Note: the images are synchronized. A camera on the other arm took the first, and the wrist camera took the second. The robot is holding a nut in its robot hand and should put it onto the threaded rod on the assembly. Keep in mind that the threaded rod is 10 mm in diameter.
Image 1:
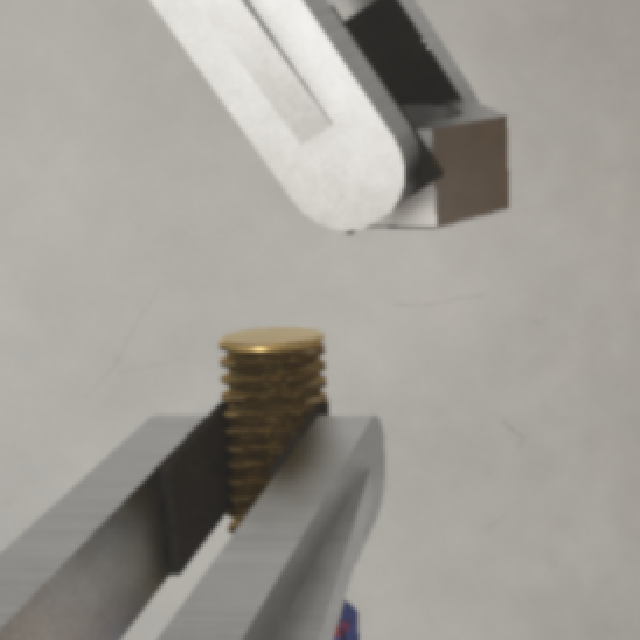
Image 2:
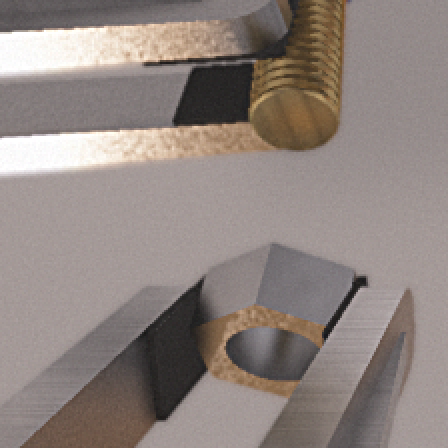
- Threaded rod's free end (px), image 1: (272, 335)
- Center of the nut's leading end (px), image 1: (408, 207)
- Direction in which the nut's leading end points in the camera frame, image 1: [0.00, 0.96, 0.28]
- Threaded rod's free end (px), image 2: (294, 122)
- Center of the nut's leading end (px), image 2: (291, 291)
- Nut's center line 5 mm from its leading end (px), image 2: (282, 328)
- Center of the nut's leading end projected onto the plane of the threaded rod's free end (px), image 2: (297, 210)
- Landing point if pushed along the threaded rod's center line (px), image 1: (411, 342)
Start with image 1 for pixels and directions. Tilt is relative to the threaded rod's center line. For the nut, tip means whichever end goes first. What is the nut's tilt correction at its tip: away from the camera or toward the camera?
The tip needs 7.9° toward the camera.
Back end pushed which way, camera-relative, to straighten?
Away from the camera.
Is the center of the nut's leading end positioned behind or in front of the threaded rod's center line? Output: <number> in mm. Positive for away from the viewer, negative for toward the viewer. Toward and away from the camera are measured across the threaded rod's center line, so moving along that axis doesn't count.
-7.0
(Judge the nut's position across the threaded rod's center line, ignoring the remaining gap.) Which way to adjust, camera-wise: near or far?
Far.
